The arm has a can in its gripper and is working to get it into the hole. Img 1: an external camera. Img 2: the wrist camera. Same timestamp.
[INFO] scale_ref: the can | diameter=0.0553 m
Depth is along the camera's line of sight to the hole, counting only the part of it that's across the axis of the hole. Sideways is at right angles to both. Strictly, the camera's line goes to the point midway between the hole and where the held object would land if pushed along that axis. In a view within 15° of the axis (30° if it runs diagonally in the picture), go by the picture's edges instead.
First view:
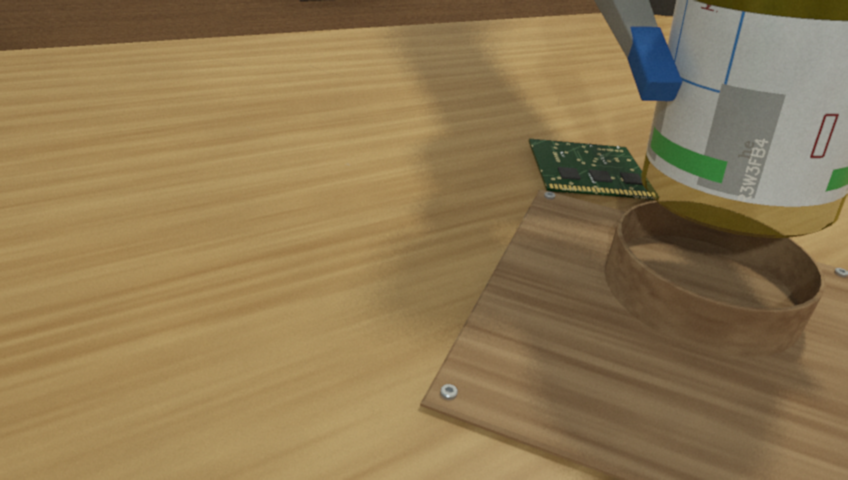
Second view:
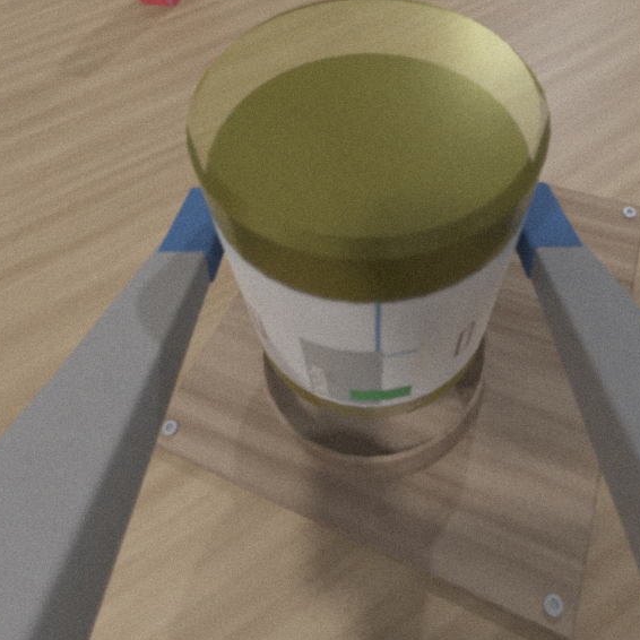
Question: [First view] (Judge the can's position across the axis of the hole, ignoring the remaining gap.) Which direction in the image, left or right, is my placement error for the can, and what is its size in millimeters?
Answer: Left, 1.1 mm
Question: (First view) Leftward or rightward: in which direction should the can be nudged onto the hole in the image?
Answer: Rightward
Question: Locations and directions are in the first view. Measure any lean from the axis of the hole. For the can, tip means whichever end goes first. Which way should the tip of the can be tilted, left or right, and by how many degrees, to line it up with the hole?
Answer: Left, 5 degrees
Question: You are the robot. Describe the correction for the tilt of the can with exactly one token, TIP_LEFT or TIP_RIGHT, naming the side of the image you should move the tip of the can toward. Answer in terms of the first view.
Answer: TIP_LEFT
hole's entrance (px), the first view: [717, 248]
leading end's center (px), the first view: [734, 195]
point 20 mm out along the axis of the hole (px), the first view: [740, 192]
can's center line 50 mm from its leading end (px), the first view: [783, 25]
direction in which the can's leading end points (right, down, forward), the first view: [-0.02, 0.87, 0.50]
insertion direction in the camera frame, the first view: [-0.10, 0.84, 0.53]
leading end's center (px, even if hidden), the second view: [370, 308]
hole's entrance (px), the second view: [372, 340]
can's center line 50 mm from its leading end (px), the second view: [368, 182]
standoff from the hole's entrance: 18.7 mm
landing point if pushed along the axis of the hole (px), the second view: [376, 341]
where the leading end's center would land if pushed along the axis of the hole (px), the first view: [713, 247]
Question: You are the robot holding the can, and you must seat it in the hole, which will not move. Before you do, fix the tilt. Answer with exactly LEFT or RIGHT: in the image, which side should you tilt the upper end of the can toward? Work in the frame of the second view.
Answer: LEFT
